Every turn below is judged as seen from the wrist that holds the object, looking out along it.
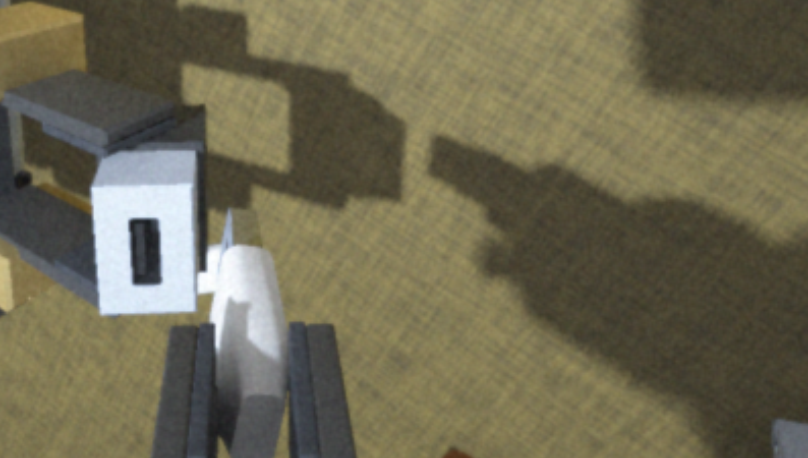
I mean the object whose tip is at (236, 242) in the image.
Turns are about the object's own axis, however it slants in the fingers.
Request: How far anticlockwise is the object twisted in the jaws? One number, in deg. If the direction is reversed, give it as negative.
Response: -11
